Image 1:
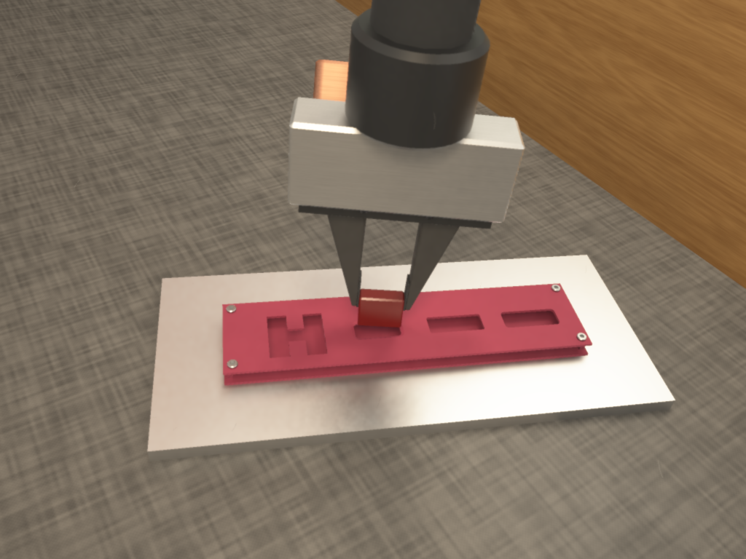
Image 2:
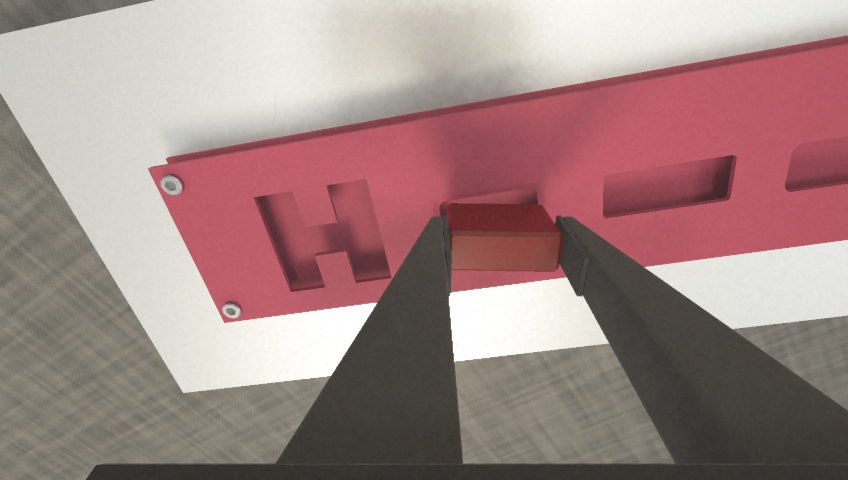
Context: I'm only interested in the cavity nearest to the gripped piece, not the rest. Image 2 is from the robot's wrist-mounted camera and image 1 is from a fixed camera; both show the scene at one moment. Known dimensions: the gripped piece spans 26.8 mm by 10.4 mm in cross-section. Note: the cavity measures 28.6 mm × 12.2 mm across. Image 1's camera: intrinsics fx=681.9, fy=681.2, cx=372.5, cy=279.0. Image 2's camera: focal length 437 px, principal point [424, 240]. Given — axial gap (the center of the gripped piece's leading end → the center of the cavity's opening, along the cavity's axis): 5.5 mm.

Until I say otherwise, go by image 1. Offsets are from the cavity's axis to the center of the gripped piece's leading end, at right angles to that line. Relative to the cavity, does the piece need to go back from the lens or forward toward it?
Forward toward the lens, 1 mm.
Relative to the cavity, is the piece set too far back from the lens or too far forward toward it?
Too far back from the lens, 1 mm.
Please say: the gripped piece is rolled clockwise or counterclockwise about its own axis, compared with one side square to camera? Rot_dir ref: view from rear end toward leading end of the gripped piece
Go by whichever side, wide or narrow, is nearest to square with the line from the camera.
counterclockwise
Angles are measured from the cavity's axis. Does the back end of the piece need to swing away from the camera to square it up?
No
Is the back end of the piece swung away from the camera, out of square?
Yes
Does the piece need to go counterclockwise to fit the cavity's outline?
Yes
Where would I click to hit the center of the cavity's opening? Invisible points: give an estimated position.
[377, 328]
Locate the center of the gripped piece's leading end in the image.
[379, 321]
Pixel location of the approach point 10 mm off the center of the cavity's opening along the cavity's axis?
[378, 317]
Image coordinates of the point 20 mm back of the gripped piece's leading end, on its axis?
[381, 296]
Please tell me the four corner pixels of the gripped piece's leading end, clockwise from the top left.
[359, 316], [399, 318], [399, 327], [358, 325]
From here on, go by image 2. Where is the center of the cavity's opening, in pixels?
[489, 214]
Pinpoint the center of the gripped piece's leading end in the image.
[494, 220]
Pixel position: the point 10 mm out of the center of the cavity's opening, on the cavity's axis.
[493, 230]
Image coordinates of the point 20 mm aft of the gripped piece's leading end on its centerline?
[503, 250]
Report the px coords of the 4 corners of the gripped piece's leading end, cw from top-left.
[450, 205], [540, 206], [537, 234], [449, 233]
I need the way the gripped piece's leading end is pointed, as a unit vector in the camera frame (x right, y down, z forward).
[0.03, -0.40, 0.92]
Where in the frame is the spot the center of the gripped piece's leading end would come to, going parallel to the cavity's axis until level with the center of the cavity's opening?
[491, 212]
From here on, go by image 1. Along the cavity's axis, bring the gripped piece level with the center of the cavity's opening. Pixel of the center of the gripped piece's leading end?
[378, 328]
